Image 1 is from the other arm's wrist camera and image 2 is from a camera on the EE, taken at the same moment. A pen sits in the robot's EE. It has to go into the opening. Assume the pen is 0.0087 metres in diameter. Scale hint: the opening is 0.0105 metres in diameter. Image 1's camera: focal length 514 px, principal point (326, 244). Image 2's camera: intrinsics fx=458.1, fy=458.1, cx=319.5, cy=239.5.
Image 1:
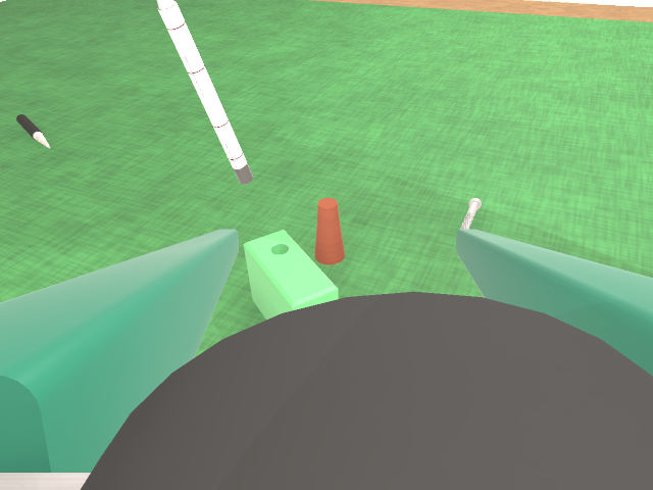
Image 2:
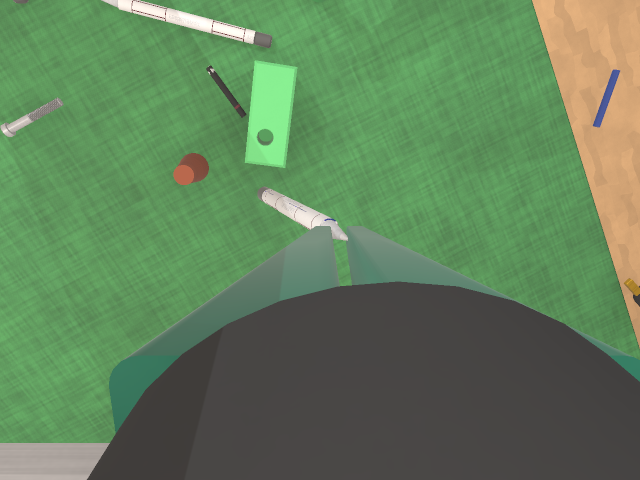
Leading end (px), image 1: (246, 180)
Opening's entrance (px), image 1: (279, 248)
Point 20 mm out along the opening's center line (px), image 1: (276, 219)
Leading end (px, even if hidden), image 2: (263, 193)
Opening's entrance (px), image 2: (265, 137)
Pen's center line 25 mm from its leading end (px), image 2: (275, 199)
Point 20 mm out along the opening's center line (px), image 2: (265, 139)
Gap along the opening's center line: 31.0 mm
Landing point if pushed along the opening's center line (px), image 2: (264, 185)
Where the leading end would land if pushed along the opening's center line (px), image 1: (253, 224)
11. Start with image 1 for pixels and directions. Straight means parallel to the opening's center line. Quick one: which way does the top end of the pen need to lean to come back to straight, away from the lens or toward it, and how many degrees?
Away from the lens, 8°
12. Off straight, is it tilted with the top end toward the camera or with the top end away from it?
Top toward
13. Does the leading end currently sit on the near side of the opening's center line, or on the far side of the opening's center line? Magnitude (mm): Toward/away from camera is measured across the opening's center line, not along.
28.4 mm to the far side
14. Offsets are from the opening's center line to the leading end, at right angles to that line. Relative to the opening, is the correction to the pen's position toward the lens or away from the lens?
Toward the lens
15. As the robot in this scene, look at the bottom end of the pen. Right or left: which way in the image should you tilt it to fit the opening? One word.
left
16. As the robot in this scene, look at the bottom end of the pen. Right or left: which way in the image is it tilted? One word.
right
